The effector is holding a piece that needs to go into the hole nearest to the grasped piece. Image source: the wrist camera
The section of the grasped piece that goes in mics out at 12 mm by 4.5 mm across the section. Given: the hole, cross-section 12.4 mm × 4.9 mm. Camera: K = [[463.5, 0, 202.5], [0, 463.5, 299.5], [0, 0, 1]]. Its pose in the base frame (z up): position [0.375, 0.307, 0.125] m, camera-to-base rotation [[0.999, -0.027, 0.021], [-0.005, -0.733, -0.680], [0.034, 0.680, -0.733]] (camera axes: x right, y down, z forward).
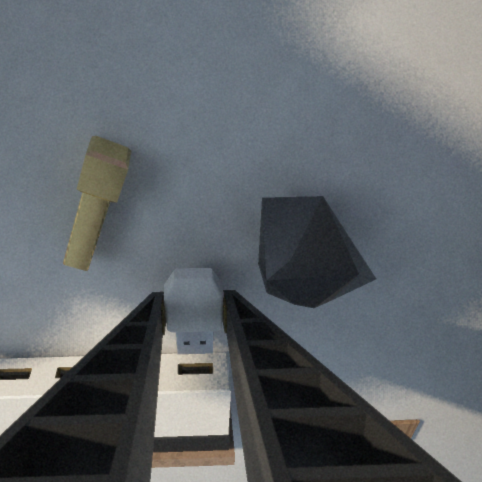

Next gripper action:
It's lined up and straight, so push it straight in.
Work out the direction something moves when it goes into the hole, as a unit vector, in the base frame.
[0.00, -1.00, 0.00]
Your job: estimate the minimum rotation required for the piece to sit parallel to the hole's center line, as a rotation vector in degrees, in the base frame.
[0, 0, 0]
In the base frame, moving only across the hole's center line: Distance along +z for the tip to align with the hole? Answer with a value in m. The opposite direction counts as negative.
0.000
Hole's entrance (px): x=195, y=368
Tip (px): x=195, y=349
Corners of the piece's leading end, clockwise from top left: x=177, y=344, x=212, y=343, x=213, y=354, x=177, y=355
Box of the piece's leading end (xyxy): [177, 343, 213, 355]
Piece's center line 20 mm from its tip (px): x=193, y=305
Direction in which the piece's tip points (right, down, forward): [0.01, 0.73, 0.68]
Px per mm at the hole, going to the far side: 2.3
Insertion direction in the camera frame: [0.01, 0.73, 0.68]
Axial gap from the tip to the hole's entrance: 0.010 m
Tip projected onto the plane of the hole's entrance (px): x=195, y=368
